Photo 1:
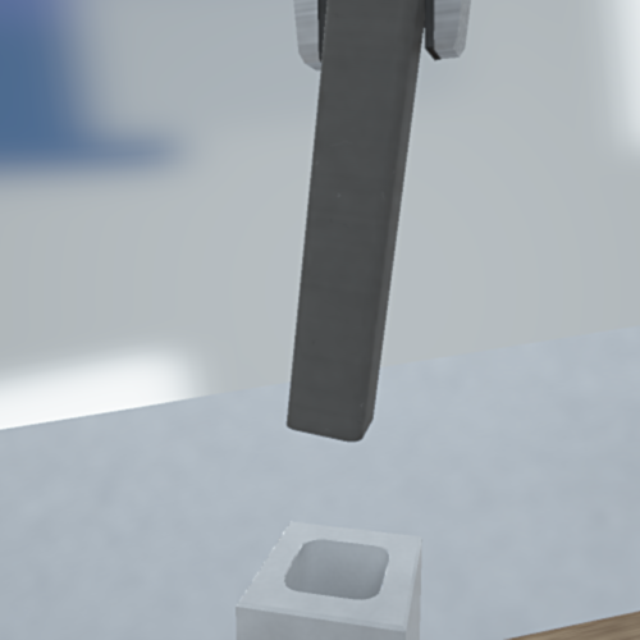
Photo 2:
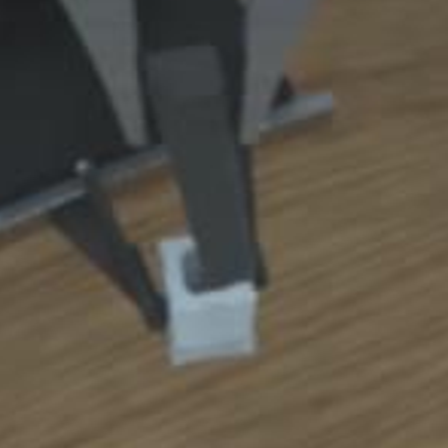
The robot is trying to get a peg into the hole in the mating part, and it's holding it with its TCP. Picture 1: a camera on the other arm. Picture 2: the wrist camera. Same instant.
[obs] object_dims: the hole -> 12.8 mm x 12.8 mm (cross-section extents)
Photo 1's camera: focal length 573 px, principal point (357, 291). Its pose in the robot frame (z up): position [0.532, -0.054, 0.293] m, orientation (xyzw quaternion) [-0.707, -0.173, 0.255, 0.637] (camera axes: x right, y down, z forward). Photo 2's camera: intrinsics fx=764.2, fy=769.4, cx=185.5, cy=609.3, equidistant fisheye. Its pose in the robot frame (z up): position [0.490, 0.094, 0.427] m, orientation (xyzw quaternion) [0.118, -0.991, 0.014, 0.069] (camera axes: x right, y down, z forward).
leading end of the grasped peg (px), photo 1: (331, 420)
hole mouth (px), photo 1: (338, 565)
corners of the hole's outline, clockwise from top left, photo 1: (306, 536), (391, 546), (377, 601), (278, 587)
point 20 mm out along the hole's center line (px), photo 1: (339, 423)
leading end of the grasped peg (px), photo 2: (227, 264)
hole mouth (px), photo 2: (207, 269)
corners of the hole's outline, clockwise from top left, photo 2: (177, 251), (227, 243), (236, 287), (186, 295)
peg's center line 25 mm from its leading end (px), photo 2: (214, 206)
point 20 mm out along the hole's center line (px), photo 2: (207, 232)
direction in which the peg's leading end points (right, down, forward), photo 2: [0.15, 0.05, 0.99]
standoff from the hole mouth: 17.6 mm
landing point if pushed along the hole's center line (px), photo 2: (224, 294)
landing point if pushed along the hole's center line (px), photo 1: (330, 534)
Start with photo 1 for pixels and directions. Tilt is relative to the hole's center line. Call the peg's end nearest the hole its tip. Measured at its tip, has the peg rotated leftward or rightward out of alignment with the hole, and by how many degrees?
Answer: Leftward, 6°
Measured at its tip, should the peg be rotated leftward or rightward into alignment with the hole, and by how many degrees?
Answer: Rightward, 6°
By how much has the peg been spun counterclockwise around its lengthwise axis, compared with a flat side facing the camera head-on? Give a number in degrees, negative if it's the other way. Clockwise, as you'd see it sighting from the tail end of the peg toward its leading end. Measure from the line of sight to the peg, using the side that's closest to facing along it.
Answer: -13
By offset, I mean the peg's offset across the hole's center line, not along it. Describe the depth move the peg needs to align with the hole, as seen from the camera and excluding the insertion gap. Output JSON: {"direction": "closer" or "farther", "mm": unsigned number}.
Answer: {"direction": "closer", "mm": 8.1}
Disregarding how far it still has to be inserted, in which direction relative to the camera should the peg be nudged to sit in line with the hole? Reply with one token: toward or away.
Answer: toward
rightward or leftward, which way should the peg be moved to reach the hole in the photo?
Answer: rightward
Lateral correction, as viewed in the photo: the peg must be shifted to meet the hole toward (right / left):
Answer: Right
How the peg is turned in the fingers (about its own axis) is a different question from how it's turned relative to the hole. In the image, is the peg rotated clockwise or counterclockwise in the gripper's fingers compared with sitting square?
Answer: counterclockwise
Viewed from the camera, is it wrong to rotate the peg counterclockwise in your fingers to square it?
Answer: Yes
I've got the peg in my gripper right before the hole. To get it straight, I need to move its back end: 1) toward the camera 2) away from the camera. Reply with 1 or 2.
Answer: 2
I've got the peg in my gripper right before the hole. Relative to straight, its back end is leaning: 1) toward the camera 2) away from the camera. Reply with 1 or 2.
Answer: 1
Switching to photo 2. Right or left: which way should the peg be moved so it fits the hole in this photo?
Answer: left
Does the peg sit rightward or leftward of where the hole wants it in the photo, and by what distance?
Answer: Rightward, 4.7 mm
